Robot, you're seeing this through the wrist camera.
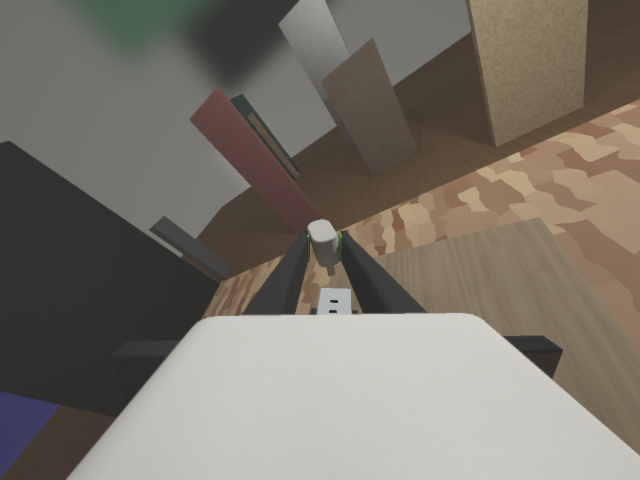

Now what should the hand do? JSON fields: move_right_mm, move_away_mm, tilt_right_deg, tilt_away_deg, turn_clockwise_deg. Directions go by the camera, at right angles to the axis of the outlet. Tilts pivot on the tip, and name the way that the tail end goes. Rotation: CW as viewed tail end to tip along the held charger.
{"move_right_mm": 0.6, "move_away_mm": 4.8, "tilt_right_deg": 5, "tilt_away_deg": 0, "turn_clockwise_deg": 22}

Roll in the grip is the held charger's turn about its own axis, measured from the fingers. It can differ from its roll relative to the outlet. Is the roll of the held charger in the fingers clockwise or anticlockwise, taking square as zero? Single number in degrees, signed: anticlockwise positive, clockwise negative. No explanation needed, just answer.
14.2

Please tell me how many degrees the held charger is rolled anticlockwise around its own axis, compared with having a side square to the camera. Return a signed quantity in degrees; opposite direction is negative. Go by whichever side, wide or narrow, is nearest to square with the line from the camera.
8.7
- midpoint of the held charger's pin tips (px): (329, 270)
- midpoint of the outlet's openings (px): (333, 306)
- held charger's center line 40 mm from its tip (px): (321, 233)
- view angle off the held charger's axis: 46.6°
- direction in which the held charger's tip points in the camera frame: [0.18, 0.80, 0.57]
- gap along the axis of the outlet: 56.6 mm
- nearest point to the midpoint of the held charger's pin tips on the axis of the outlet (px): (330, 266)
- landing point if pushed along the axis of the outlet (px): (333, 310)
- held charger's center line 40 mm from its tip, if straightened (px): (326, 232)
